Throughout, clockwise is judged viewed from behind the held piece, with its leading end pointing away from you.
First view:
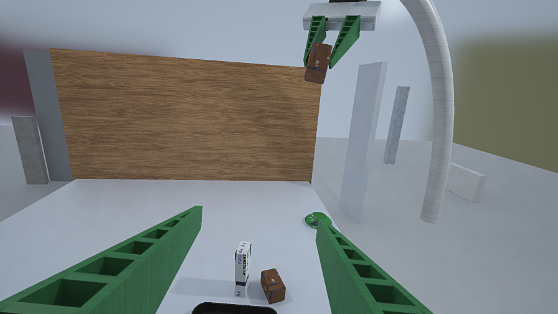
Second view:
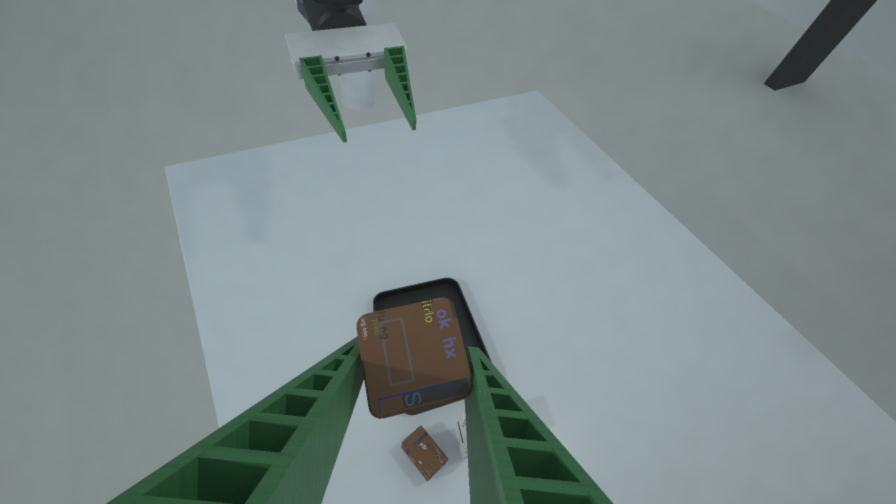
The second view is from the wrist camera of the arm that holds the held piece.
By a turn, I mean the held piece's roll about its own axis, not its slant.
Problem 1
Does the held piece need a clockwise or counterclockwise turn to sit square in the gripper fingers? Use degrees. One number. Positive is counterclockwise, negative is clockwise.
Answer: -19
